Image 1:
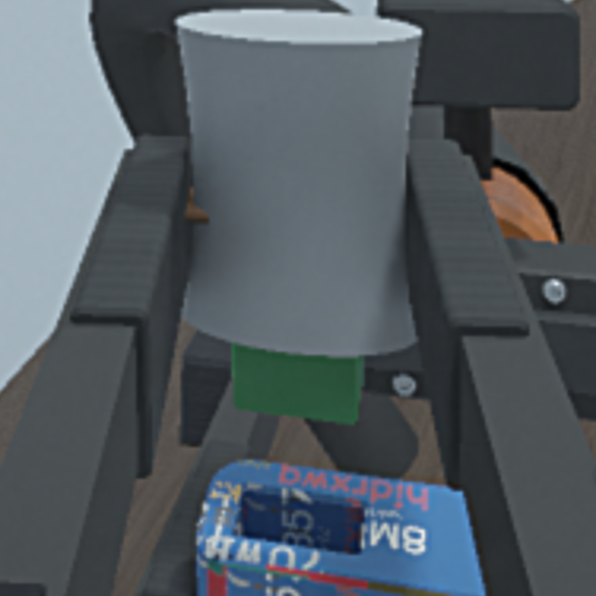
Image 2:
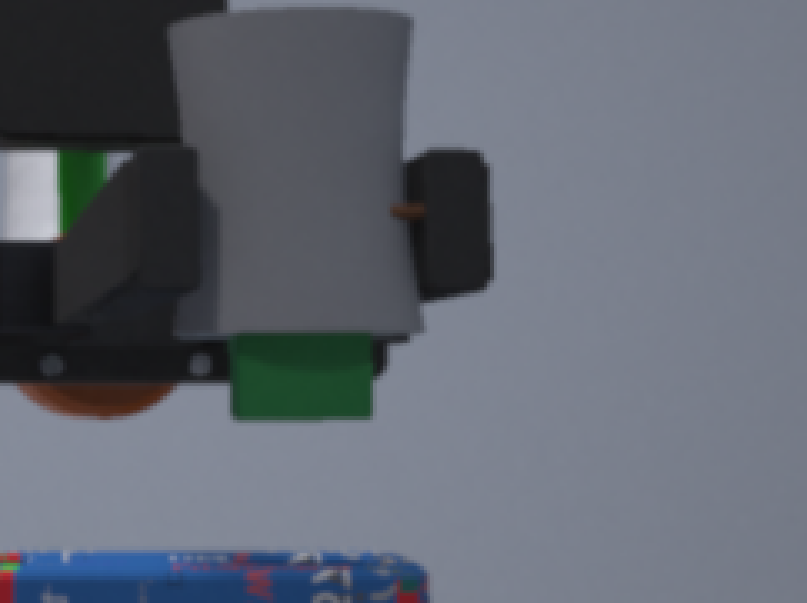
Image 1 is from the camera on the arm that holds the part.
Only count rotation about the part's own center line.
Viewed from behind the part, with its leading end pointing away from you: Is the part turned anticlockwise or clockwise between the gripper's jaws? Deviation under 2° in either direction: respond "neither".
clockwise
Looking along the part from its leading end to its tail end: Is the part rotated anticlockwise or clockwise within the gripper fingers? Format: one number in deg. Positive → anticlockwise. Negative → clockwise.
+8
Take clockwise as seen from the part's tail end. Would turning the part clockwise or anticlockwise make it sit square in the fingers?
anticlockwise
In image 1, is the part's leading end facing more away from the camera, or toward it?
away
